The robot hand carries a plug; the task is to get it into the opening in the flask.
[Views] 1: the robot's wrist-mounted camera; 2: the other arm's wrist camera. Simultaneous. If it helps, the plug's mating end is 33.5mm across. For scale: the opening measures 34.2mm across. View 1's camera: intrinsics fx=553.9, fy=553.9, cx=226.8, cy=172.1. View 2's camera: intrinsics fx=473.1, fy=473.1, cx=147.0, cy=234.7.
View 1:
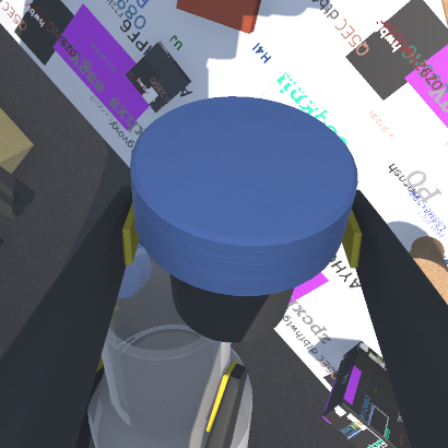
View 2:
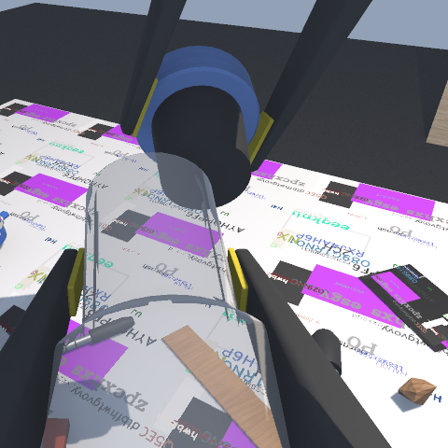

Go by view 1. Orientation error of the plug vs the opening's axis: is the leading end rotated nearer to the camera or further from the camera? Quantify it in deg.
0.1 deg further

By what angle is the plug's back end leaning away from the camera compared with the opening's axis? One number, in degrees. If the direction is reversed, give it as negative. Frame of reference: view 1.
-0.1

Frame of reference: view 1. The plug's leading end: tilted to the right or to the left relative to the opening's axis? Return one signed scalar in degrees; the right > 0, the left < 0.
-1.9

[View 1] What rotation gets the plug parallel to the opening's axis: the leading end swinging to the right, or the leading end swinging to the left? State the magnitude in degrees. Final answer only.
1.9 deg right

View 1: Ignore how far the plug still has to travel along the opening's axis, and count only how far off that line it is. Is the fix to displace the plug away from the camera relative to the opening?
Yes

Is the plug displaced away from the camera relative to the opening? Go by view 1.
No

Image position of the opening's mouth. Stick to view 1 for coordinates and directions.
[163, 295]

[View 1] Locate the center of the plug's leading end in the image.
[230, 291]

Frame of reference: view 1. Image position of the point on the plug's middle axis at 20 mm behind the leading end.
[236, 239]

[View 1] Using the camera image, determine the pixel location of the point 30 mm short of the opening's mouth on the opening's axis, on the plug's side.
[157, 221]

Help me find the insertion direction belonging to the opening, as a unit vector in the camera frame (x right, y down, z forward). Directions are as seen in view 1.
[-0.03, 0.75, 0.66]

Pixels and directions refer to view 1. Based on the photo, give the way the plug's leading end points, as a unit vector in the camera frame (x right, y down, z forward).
[-0.06, 0.75, 0.66]

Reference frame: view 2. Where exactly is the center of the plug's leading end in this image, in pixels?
[205, 178]

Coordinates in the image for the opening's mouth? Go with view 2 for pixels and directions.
[149, 200]

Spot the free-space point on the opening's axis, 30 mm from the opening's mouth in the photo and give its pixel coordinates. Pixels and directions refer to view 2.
[143, 140]

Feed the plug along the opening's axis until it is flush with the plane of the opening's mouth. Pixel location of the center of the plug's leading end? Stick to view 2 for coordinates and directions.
[210, 202]

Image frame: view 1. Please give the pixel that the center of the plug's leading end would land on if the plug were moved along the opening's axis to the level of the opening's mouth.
[229, 316]
